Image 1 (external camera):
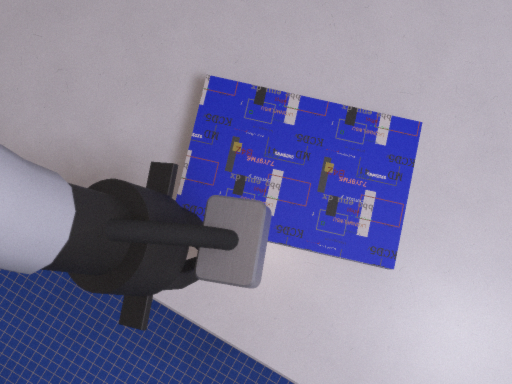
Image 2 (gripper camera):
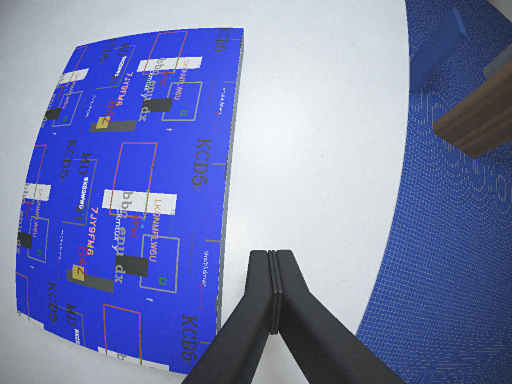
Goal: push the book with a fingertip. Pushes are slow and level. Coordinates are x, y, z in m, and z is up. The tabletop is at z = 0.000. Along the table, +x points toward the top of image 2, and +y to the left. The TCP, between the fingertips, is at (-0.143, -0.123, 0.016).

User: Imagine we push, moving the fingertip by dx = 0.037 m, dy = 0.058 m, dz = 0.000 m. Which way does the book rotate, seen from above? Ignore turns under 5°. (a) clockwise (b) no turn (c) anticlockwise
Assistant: b

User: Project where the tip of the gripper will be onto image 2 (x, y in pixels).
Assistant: (153, 193)

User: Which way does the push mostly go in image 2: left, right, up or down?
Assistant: left

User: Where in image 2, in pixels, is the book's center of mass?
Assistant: (112, 172)

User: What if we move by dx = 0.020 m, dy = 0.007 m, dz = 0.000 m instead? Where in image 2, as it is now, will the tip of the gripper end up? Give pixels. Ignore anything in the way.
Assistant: (255, 229)

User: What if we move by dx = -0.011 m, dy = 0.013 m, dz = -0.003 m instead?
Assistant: (242, 293)
